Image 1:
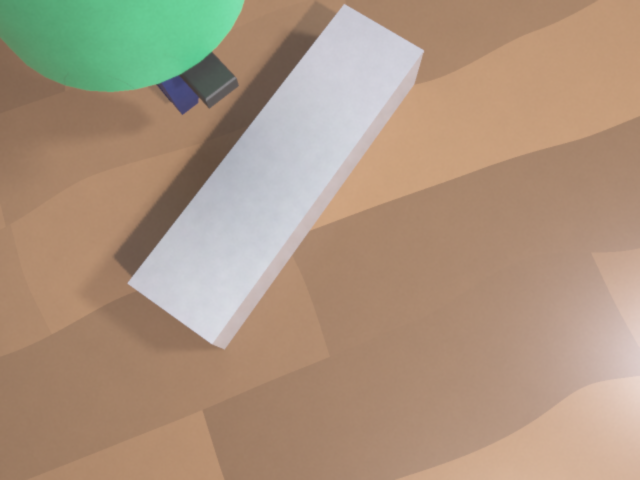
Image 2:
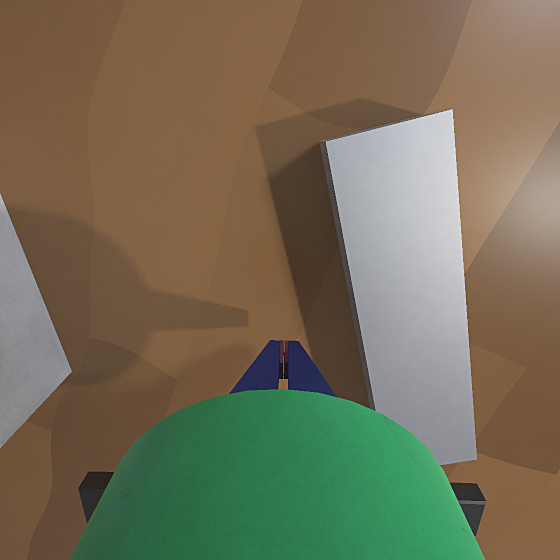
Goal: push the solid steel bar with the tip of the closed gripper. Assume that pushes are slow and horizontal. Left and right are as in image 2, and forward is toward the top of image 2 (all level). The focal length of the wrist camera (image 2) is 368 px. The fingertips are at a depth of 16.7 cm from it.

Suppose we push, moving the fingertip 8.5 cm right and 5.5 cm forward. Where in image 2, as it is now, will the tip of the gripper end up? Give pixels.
(501, 230)

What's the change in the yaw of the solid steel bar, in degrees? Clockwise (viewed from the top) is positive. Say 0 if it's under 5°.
40
